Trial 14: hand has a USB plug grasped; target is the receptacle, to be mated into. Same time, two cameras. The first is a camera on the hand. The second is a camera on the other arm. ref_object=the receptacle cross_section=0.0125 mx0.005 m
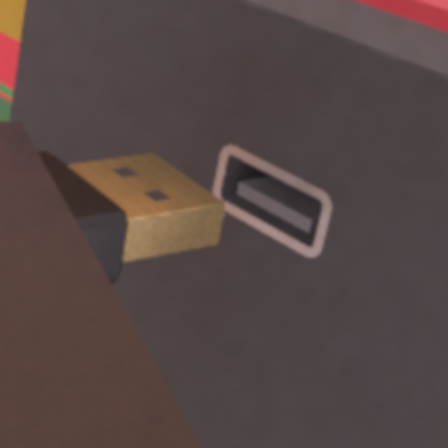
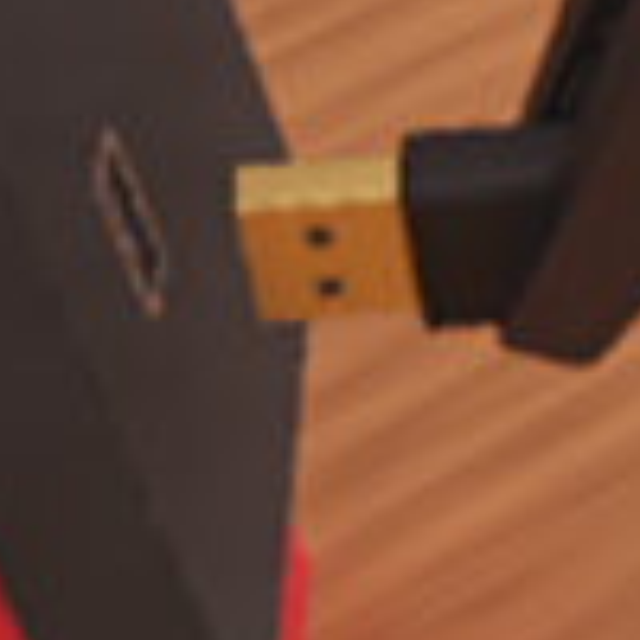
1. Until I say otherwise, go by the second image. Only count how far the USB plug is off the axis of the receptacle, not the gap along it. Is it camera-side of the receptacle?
No.
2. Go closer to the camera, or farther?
Closer.
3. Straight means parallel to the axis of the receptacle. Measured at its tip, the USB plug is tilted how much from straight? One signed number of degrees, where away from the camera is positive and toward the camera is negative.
-6°
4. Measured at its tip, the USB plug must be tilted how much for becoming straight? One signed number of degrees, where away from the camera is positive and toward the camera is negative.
+6°
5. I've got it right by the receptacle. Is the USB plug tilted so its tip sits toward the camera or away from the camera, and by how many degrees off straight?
Tip toward the camera, 6°
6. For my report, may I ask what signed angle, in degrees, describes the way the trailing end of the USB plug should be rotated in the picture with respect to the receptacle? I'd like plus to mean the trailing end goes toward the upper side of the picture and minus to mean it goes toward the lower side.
+3°
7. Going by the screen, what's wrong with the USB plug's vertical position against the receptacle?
It's low
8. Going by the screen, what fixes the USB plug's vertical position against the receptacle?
Bring it higher
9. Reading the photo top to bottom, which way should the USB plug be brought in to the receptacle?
Toward the top
